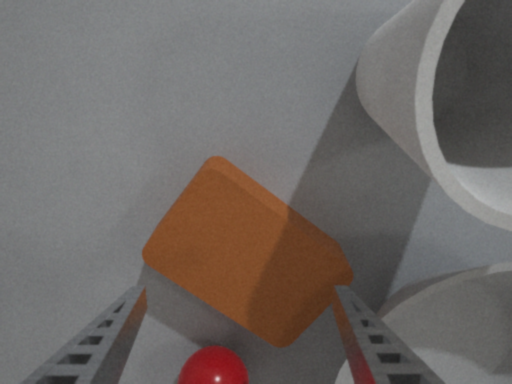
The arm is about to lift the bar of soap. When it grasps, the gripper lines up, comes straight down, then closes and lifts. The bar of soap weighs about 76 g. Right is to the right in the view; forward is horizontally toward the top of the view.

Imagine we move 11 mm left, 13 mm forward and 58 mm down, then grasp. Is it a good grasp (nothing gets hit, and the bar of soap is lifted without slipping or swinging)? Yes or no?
No
